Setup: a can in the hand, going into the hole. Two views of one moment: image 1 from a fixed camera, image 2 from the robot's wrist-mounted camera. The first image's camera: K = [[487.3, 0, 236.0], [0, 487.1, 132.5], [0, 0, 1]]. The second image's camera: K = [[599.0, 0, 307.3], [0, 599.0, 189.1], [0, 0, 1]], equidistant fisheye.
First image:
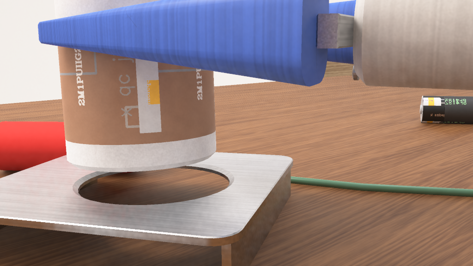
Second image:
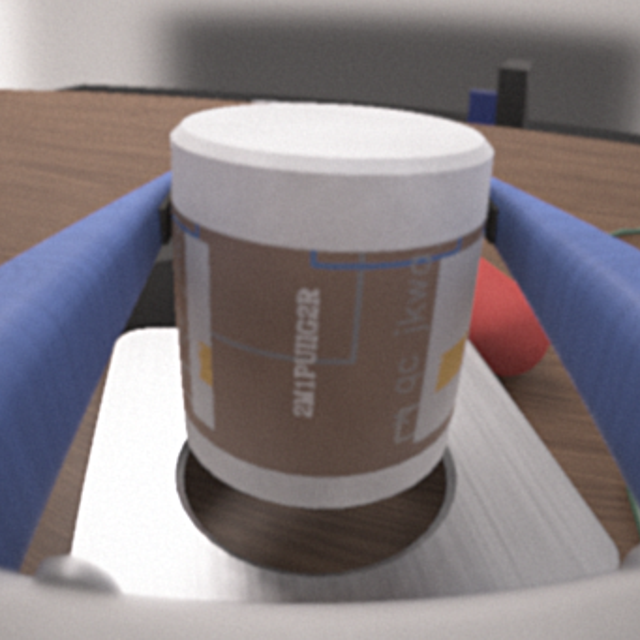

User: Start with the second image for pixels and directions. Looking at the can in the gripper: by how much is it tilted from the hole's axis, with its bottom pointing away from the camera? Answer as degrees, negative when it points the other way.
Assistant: -1.9

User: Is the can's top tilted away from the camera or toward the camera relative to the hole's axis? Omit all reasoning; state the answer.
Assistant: away

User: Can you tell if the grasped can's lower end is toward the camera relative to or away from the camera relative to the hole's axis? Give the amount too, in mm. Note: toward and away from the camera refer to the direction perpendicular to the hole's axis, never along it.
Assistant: 5.3 mm away

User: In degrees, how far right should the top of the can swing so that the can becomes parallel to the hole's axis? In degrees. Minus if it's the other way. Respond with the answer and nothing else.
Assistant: -1.4

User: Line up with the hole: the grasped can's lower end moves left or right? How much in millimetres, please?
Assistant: 0.2 mm right
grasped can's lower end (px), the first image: [143, 157]
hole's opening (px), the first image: [155, 179]
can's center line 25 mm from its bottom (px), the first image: [140, 97]
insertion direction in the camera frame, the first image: [0.01, 0.98, 0.17]
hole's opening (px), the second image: [315, 464]
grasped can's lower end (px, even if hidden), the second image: [316, 421]
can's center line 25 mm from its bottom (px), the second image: [321, 328]
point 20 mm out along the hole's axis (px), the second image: [317, 399]
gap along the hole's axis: 9.3 mm
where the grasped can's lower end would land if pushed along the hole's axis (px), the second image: [315, 450]
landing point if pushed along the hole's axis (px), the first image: [144, 178]

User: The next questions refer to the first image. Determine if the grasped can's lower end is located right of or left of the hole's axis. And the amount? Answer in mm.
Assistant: 4.4 mm left

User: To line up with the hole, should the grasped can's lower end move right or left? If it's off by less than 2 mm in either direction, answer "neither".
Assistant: right
